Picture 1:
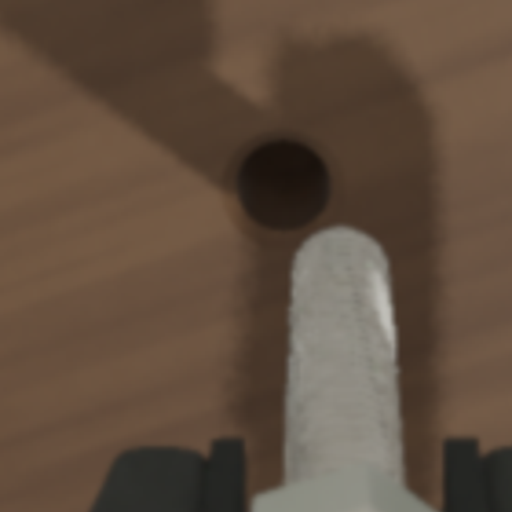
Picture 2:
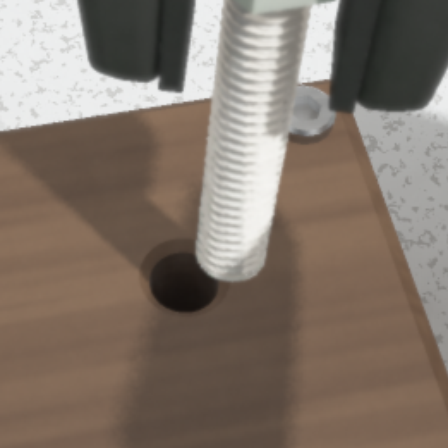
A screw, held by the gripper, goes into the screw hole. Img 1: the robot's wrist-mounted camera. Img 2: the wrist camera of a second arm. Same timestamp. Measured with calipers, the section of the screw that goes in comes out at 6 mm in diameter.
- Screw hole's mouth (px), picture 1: [283, 190]
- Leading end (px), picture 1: [340, 271]
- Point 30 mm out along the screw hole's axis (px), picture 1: [273, 383]
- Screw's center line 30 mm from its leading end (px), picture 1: [344, 496]
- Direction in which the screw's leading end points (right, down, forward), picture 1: [0.01, -0.48, 0.88]
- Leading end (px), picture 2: [230, 253]
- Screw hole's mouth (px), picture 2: [184, 277]
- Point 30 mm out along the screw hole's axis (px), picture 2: [206, 66]
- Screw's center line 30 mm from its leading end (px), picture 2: [264, 20]
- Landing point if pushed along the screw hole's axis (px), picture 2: [222, 304]
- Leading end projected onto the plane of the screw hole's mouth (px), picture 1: [339, 223]
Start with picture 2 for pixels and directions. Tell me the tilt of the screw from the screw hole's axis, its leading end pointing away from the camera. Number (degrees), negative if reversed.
0
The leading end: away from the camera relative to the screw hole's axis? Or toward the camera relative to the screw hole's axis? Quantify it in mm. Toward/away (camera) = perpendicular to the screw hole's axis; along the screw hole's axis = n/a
Toward, 2 mm
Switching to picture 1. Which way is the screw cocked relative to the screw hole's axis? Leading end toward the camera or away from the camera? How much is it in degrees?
0 degrees
